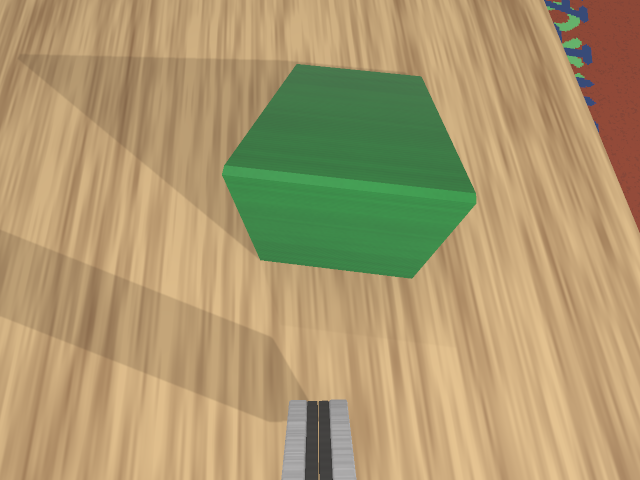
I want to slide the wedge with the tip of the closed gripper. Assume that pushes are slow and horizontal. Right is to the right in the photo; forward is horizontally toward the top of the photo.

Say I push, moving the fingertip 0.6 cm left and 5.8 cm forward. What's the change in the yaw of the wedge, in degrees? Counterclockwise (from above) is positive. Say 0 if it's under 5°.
-13
